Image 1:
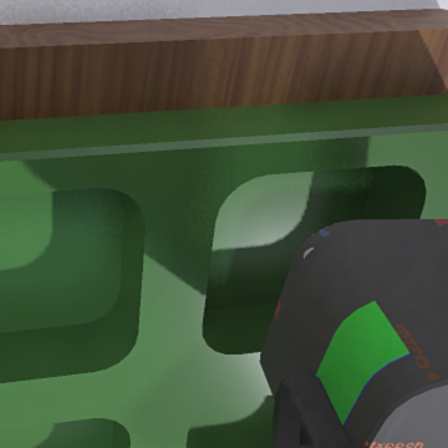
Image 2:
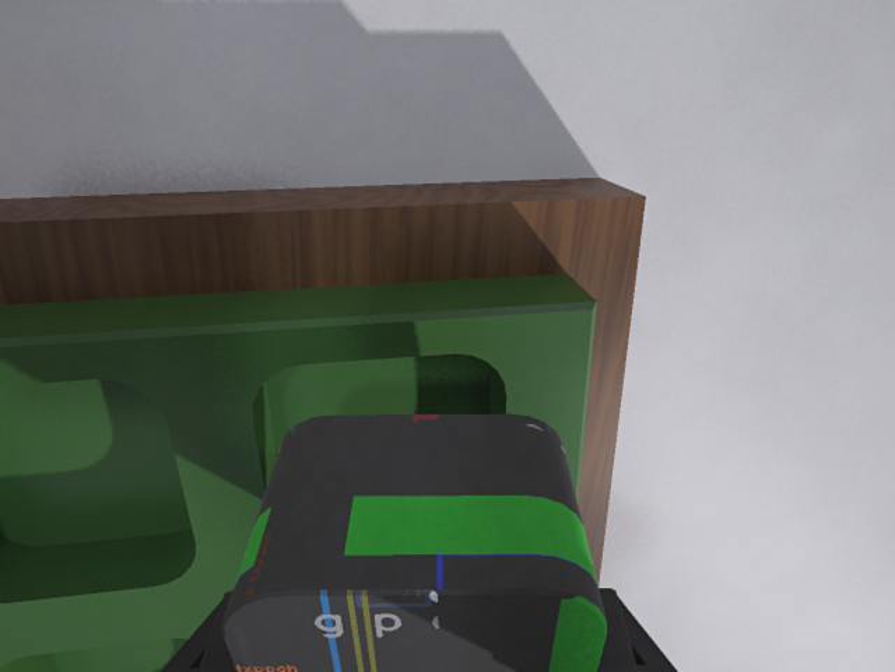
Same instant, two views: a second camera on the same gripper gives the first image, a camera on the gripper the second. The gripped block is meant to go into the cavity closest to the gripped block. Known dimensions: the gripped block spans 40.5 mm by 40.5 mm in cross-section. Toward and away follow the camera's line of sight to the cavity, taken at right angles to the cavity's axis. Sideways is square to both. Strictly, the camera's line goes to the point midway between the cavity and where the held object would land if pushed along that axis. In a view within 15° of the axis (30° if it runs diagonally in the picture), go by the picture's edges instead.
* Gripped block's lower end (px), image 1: [391, 307]
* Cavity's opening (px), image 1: [310, 266]
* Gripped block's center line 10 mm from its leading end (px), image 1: [426, 357]
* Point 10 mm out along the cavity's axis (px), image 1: [343, 299]
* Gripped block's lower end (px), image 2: [424, 513]
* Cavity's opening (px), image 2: [386, 467]
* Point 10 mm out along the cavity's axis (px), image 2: [389, 504]
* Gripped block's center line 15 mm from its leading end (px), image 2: [421, 603]
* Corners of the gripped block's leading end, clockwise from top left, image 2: [271, 413], [569, 411], [543, 591], [309, 593]
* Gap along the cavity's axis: 15.0 mm
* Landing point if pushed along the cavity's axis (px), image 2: [415, 457]
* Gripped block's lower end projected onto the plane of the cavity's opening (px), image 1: [336, 256]
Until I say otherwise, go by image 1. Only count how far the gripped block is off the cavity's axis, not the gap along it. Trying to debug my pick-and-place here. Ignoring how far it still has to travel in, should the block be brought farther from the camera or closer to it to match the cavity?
Closer
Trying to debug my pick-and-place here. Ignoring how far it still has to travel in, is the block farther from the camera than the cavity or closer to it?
Farther
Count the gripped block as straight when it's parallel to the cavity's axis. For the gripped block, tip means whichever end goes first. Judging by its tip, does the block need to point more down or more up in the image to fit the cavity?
down
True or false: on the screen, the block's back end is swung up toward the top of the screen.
False
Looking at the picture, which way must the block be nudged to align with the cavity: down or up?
Down
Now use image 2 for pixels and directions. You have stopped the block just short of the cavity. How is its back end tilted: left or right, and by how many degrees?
Left, 8°
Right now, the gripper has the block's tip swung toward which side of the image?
Right
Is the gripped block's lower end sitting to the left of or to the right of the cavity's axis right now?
Right
